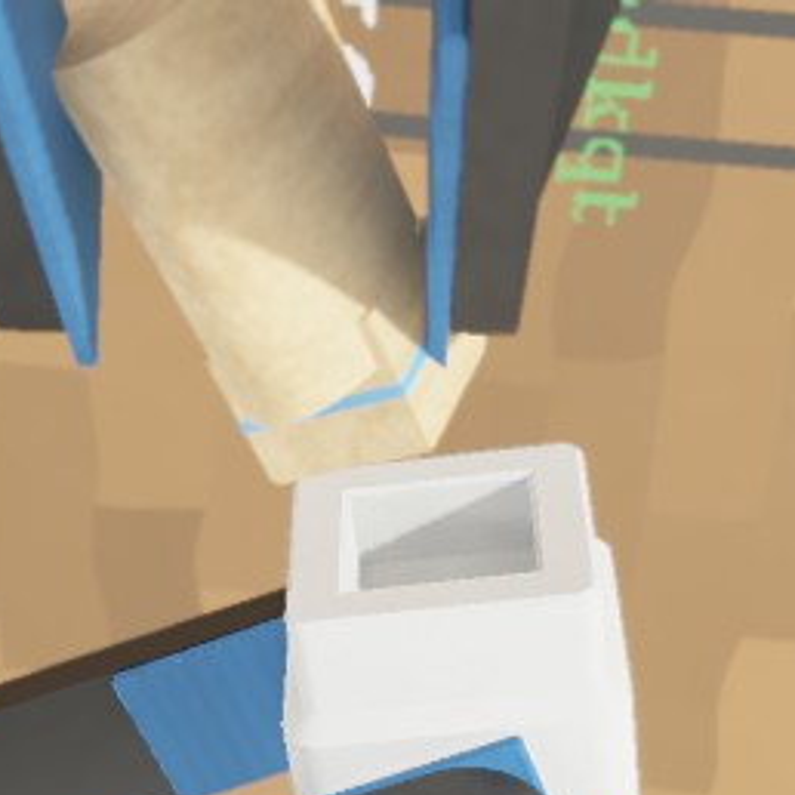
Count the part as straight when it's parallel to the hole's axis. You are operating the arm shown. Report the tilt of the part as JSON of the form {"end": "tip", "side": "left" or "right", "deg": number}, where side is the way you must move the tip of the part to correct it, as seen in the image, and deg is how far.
{"end": "tip", "side": "left", "deg": 17.4}

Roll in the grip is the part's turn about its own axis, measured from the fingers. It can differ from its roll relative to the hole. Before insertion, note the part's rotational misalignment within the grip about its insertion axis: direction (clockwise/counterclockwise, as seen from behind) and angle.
Clockwise, 20.0°

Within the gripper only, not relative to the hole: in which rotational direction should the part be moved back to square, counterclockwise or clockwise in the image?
Counterclockwise

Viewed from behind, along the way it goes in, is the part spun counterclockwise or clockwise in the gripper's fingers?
clockwise

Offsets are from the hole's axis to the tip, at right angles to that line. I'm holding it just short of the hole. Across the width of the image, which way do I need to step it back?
To the right.

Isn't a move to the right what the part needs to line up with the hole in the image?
Yes

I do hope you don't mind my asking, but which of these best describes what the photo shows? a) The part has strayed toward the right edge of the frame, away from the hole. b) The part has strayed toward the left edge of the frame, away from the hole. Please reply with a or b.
b

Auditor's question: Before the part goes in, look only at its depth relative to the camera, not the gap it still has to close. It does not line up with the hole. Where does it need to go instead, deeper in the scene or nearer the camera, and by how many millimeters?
Deeper in the scene, 8.1 mm

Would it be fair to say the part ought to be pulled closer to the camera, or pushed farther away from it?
pushed

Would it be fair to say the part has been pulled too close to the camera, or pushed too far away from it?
pulled

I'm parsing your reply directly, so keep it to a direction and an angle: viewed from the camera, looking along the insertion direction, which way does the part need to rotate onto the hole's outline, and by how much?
counterclockwise 19.9°

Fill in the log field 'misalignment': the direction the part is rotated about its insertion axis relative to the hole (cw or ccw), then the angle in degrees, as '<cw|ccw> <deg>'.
cw 19.9

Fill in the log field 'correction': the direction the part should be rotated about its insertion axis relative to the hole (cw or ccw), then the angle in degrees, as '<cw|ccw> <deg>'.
ccw 19.9
